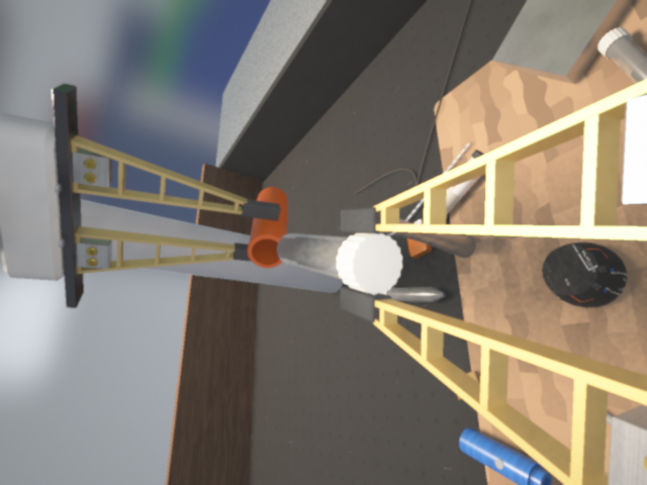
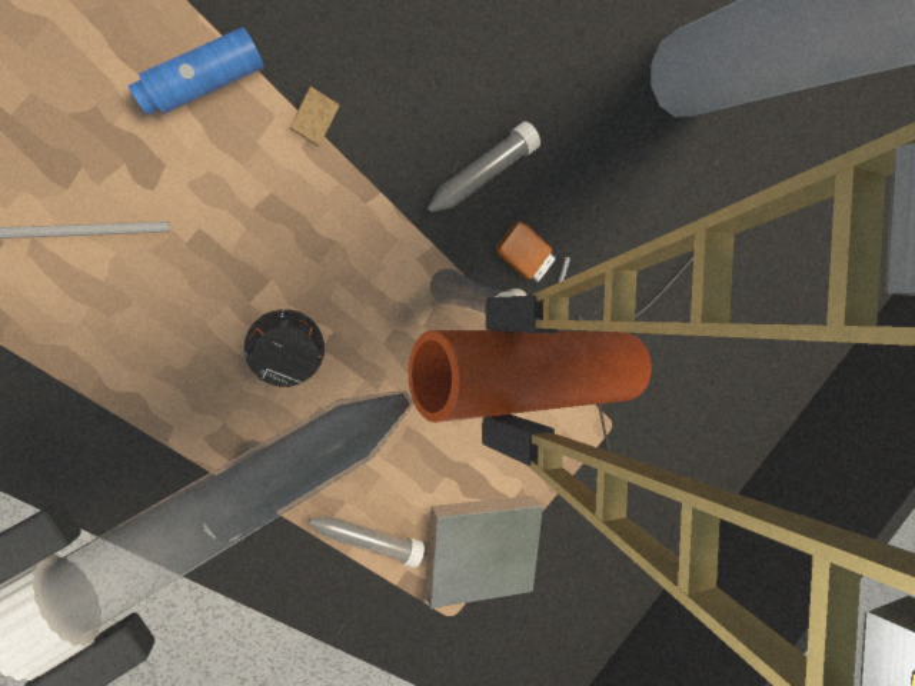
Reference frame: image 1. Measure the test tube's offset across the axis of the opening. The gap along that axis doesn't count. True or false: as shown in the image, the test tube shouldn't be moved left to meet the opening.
False

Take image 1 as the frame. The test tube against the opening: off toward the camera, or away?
toward the camera

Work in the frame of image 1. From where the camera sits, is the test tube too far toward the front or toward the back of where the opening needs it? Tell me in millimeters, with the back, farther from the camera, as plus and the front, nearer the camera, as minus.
-5.2 mm

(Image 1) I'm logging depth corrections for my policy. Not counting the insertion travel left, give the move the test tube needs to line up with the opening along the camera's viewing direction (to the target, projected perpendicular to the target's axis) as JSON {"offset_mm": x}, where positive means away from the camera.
{"offset_mm": 5.2}

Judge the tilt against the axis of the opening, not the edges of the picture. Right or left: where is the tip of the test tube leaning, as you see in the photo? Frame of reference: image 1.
left

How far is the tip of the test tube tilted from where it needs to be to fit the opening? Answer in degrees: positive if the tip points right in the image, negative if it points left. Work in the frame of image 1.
-19°

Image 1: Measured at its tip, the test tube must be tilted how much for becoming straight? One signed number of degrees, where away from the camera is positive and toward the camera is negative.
-28°

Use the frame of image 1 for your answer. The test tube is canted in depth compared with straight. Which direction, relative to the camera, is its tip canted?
Away from the camera
